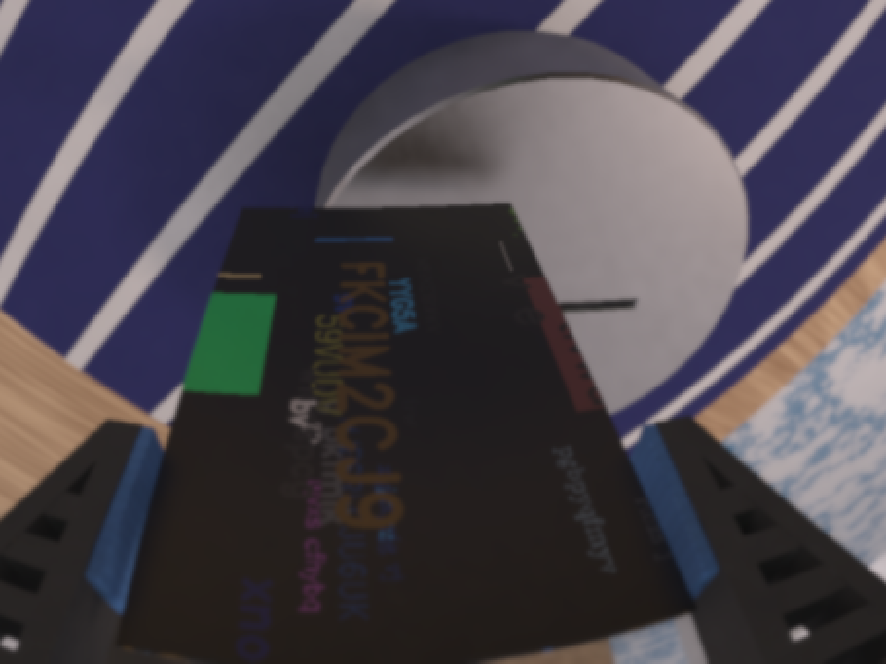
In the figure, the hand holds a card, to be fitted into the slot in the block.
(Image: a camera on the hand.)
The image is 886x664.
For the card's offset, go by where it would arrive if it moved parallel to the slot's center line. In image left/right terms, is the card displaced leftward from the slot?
Yes
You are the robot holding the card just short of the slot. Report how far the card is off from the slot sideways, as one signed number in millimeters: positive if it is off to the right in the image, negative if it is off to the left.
-28.6 mm
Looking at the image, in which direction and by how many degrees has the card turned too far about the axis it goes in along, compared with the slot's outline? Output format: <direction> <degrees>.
counterclockwise 3.4
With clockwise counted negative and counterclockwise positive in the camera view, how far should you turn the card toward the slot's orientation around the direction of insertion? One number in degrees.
-3.4°
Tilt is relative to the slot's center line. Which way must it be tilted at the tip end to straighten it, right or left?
right
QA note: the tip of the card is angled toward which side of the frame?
Left
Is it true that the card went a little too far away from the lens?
No
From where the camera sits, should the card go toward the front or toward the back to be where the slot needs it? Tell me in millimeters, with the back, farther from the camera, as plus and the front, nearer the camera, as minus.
+40.3 mm
